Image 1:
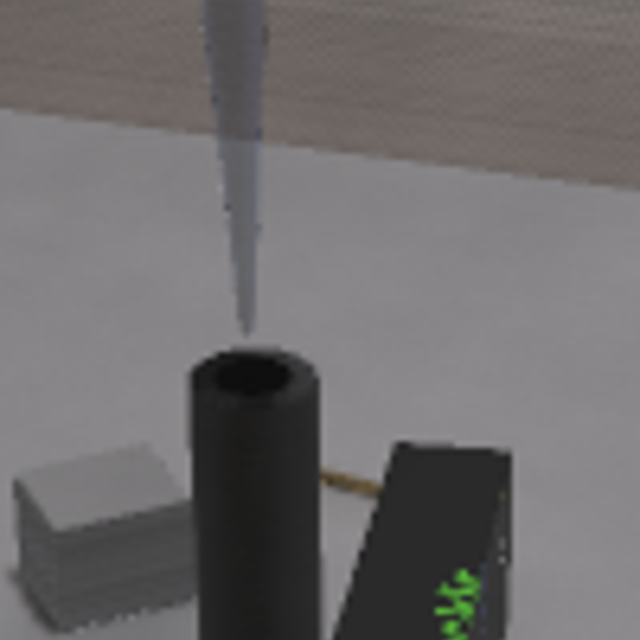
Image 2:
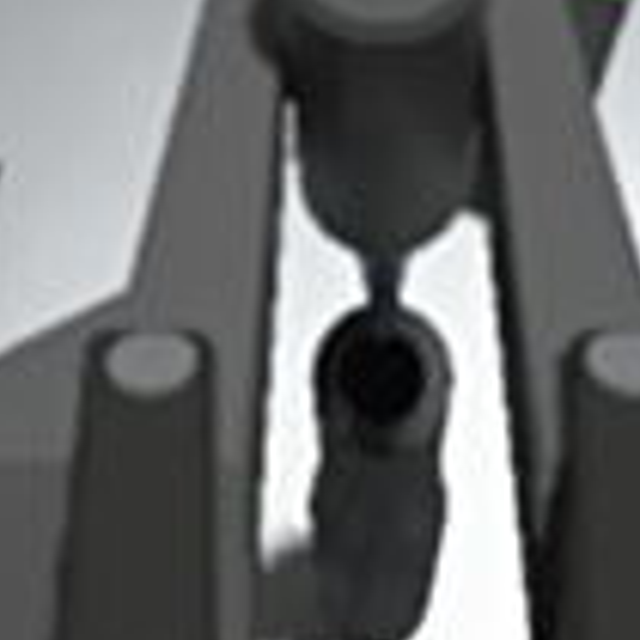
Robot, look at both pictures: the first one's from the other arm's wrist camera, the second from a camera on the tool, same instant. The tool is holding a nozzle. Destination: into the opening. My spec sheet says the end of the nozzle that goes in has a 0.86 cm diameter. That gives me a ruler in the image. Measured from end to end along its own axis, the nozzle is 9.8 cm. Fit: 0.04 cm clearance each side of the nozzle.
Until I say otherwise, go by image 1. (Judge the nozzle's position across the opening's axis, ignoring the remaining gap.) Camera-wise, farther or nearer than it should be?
Farther
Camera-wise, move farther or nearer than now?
Nearer
